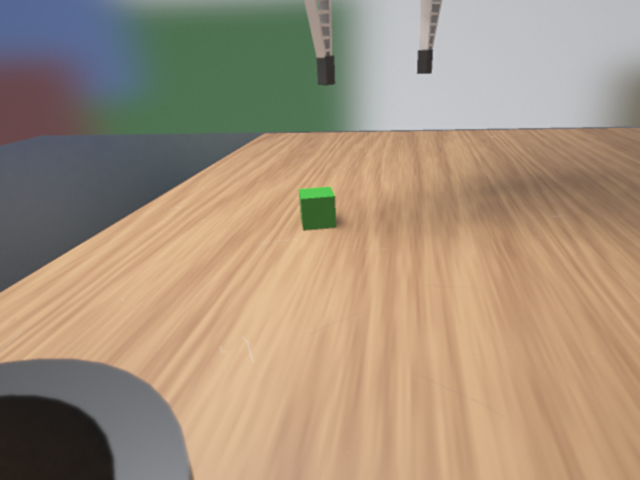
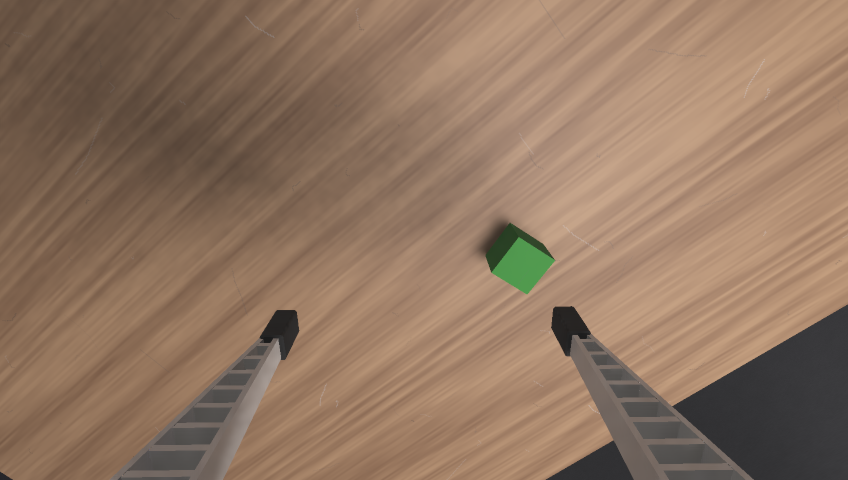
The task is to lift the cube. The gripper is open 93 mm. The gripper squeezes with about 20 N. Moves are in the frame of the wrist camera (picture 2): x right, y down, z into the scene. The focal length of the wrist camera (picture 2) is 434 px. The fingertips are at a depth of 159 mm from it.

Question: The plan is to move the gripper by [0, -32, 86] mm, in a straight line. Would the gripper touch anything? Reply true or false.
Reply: true

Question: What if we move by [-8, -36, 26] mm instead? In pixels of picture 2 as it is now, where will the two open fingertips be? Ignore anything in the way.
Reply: [296, 225] and [514, 222]

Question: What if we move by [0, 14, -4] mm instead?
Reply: [295, 362] and [555, 359]

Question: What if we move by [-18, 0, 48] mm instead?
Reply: [290, 302] and [485, 299]

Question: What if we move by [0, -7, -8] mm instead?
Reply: [291, 304] and [558, 300]
